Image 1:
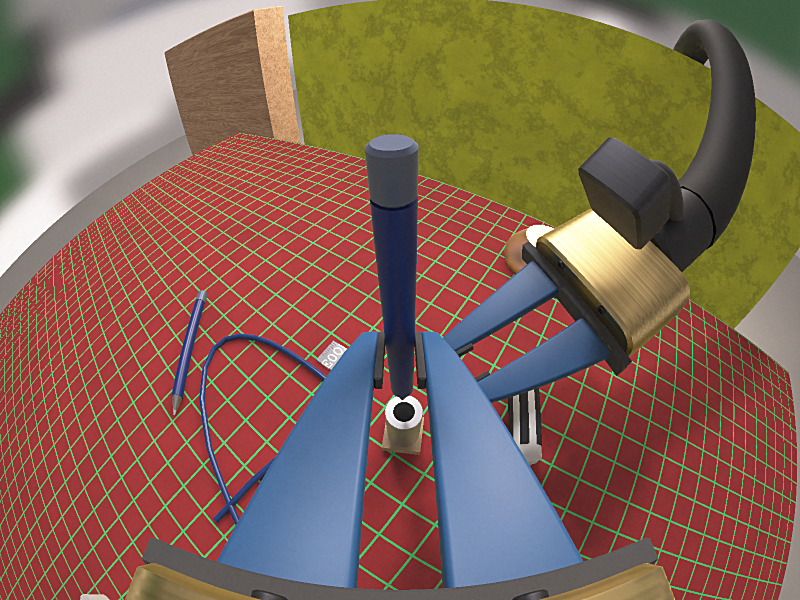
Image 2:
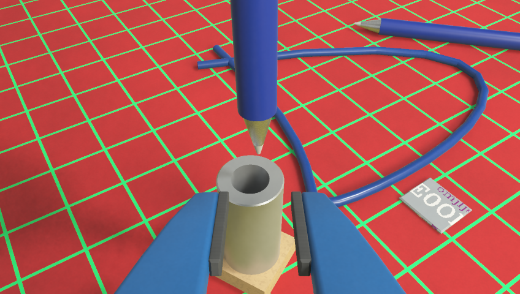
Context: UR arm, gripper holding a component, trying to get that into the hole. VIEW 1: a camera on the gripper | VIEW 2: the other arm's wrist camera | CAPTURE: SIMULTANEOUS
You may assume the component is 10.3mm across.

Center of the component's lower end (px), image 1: (402, 399)
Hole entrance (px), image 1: (404, 411)
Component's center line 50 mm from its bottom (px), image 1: (400, 351)
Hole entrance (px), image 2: (250, 178)
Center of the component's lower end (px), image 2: (258, 153)
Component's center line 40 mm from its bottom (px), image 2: (254, 23)
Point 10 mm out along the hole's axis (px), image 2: (249, 155)
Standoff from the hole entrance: 11.3 mm
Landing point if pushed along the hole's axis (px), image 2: (258, 179)
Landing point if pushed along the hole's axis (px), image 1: (402, 407)

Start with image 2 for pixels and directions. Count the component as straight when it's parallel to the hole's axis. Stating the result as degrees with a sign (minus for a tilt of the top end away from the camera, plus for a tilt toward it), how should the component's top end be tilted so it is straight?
+1.9°

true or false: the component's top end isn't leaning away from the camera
false

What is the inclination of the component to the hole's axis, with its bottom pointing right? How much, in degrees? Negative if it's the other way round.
1.2

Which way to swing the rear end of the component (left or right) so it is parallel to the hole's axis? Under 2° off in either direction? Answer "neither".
neither

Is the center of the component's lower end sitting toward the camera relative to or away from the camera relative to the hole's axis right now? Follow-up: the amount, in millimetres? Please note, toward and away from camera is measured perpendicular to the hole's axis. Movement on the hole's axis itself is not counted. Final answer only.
Toward, 0.2 mm

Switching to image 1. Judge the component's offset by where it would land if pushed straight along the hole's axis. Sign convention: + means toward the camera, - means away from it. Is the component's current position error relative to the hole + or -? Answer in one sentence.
The error is -.

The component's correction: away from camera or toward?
Toward the camera.

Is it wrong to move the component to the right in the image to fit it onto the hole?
No

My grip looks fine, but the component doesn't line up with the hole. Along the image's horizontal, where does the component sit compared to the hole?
To the left of it.
